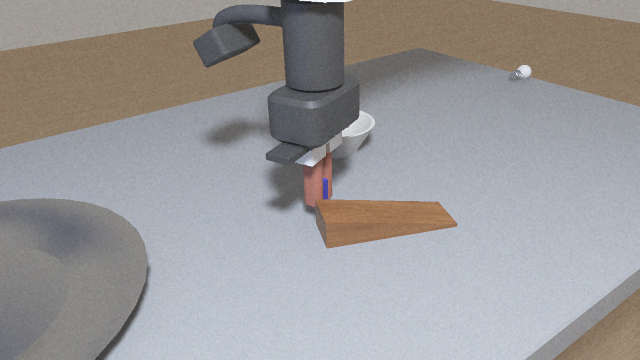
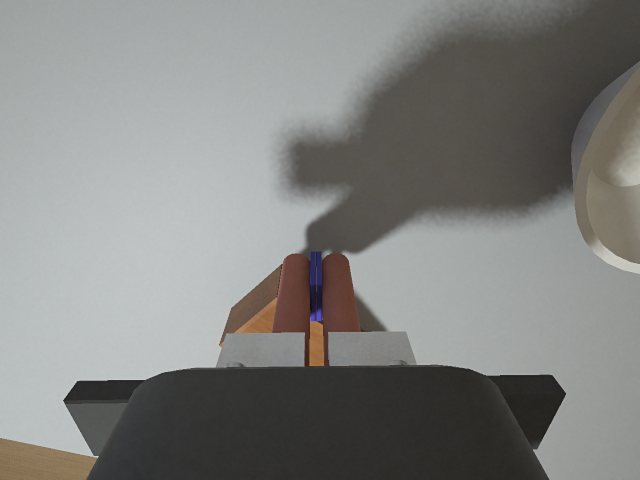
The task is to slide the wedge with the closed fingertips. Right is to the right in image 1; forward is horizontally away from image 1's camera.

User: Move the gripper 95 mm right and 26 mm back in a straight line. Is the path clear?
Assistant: No
